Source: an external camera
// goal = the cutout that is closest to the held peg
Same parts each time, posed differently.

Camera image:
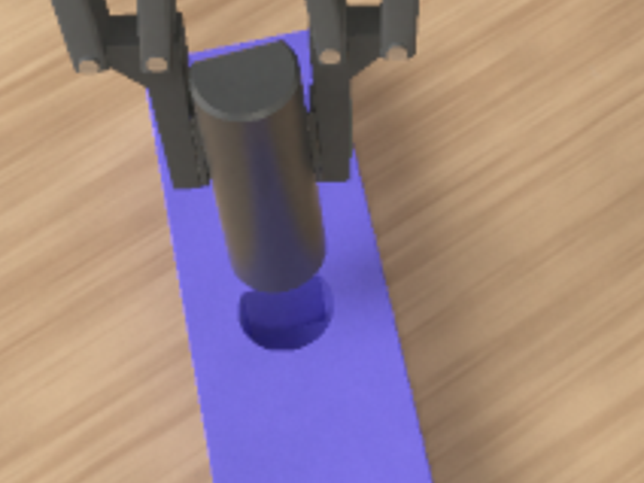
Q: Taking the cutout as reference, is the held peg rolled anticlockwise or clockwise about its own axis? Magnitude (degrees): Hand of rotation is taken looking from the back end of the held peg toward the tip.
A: 3.1° anticlockwise

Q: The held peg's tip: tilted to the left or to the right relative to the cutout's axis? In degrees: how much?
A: 0.0°

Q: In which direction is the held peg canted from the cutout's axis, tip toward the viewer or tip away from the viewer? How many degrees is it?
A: 0.0°

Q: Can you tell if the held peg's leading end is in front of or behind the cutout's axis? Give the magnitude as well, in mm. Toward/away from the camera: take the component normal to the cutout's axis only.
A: 4.2 mm behind

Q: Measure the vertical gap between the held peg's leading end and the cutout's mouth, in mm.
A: 22.6

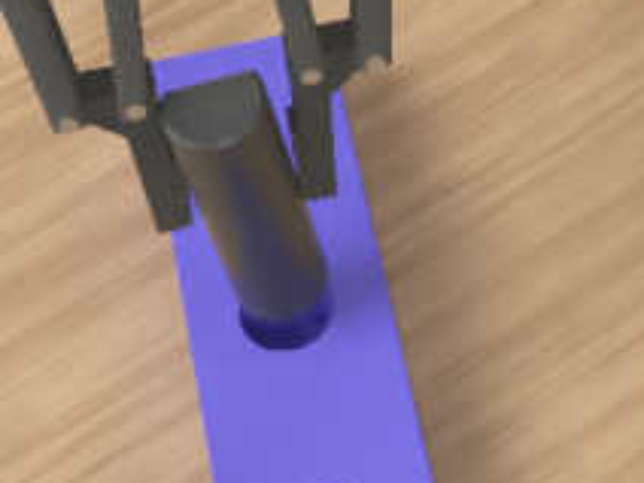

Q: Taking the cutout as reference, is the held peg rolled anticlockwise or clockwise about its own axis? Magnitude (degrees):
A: 0.5° clockwise

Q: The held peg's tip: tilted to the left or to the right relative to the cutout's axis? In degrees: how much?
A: 5.4° right

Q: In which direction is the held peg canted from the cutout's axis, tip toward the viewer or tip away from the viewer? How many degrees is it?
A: 2.5° toward

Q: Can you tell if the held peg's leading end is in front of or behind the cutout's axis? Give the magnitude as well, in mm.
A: 2.7 mm behind

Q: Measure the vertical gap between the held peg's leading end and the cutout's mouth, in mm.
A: 10.6

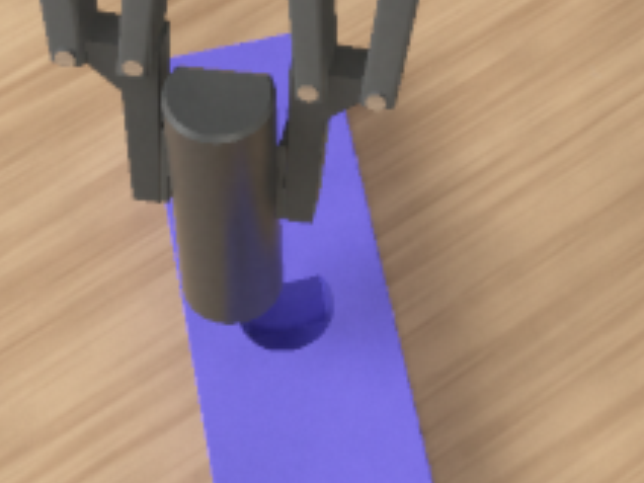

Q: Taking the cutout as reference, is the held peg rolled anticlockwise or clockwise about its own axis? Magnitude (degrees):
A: 18.4° clockwise

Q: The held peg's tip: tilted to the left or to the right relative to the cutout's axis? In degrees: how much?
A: 4.1° left

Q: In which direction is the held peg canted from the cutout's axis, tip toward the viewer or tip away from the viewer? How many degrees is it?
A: 0.6° toward

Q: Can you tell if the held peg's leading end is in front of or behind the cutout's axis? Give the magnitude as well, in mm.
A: 5.9 mm in front

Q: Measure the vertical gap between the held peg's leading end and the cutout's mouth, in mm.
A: 30.6

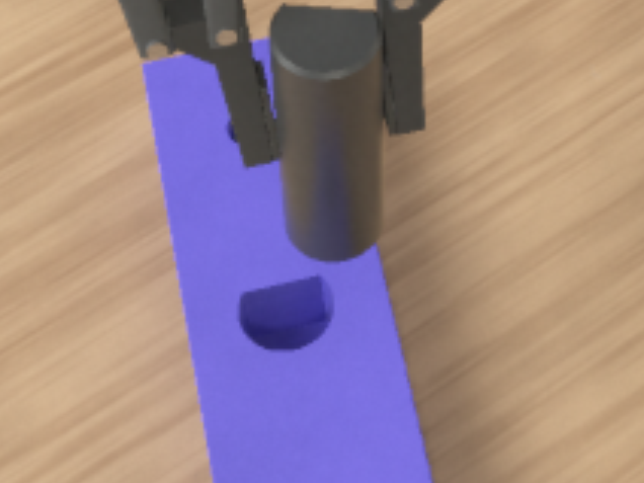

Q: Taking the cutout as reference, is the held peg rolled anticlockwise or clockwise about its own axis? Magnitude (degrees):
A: 17.1° clockwise

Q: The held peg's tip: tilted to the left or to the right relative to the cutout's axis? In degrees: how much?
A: 2.7° left

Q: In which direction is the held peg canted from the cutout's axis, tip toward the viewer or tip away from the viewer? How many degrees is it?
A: 0.0°

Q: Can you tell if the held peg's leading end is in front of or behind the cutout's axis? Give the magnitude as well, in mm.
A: 0.1 mm behind

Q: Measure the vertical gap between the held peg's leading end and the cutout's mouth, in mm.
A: 39.5

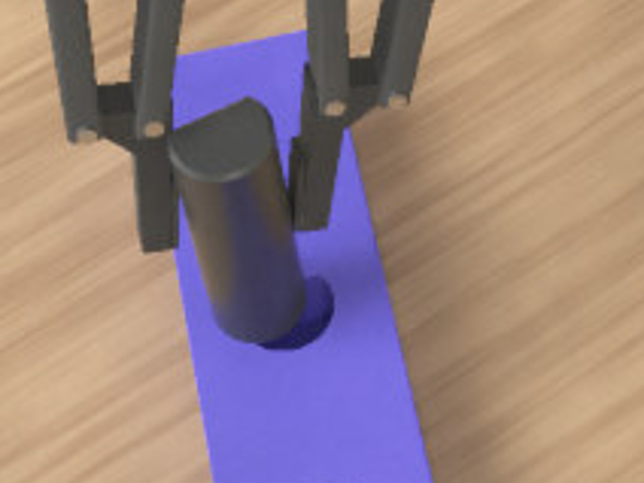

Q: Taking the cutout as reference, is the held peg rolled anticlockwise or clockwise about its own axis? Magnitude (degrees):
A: 14.8° anticlockwise

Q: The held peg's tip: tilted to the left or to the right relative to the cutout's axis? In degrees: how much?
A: 0.6° right

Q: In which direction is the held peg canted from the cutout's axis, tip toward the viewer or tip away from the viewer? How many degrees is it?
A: 0.4° toward

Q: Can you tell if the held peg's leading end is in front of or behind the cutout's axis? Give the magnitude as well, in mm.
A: 2.8 mm behind

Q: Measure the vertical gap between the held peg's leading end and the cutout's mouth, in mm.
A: 1.2

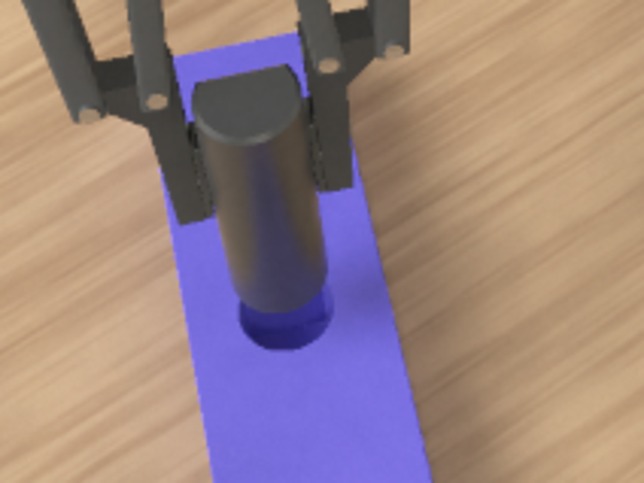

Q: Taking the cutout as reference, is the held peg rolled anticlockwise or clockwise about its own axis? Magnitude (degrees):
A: 0.0°

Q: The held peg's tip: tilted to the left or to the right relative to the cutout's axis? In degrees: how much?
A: 0.0°

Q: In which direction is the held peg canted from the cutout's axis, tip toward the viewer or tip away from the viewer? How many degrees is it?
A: 0.0°

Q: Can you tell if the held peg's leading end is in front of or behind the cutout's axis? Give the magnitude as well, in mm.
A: 0.0 mm

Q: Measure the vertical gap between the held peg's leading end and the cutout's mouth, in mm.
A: 19.6

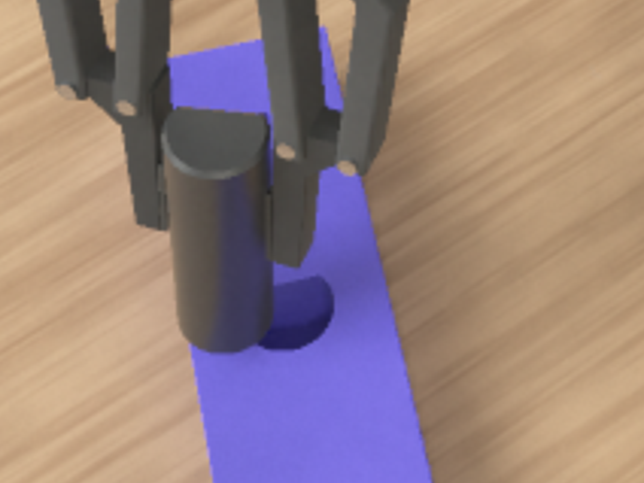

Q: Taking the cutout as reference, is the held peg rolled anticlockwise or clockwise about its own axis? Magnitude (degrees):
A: 18.2° clockwise

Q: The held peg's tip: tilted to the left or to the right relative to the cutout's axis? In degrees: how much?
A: 5.1° left

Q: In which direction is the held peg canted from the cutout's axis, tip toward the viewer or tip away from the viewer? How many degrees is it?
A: 1.9° toward

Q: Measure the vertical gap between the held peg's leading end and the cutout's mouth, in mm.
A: 1.5

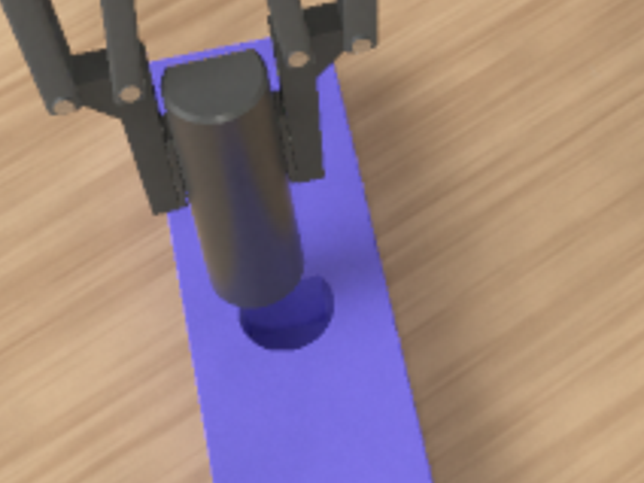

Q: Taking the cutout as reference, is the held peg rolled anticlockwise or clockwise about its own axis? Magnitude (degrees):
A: 0.0°

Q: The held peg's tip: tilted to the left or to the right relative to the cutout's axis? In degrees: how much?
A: 0.6° right

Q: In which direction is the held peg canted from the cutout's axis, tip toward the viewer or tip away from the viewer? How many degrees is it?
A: 4.0° toward

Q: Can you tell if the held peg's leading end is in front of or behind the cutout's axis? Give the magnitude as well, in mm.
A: 7.7 mm behind

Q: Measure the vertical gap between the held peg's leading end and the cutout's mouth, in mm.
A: 9.7
